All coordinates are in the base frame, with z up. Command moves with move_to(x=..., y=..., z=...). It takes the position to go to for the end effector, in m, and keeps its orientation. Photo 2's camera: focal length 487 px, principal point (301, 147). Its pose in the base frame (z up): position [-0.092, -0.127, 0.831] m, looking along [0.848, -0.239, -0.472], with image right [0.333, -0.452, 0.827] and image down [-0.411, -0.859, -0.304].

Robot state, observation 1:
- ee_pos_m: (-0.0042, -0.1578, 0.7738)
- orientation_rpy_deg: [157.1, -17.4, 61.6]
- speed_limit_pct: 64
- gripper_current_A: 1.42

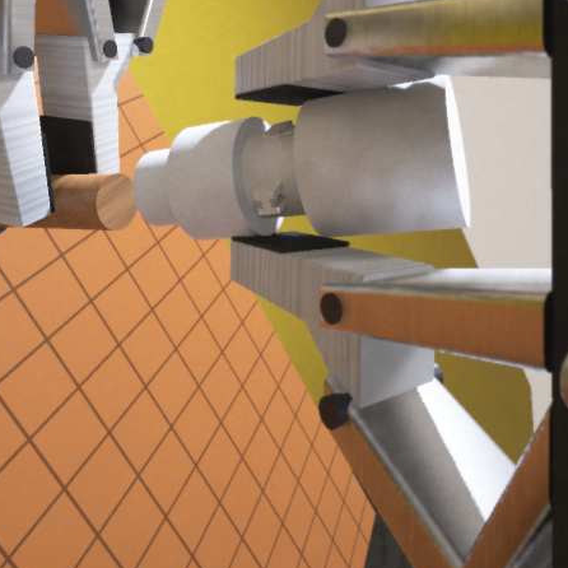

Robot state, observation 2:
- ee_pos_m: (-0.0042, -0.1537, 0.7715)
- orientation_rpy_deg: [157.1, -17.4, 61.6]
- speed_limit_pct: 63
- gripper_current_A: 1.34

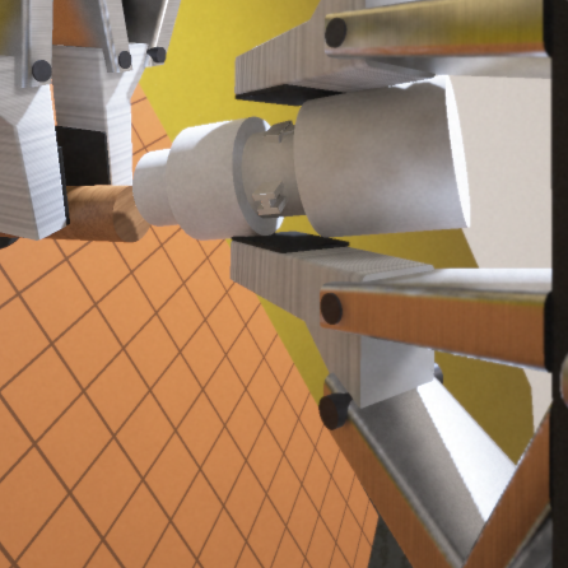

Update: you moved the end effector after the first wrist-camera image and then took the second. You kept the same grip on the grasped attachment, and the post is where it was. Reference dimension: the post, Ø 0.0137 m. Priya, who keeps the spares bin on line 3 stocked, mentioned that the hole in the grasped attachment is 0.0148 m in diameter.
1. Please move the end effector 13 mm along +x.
move_to(x=0.0088, y=-0.1537, z=0.7715)

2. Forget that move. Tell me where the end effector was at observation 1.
(-0.0042, -0.1578, 0.7738)
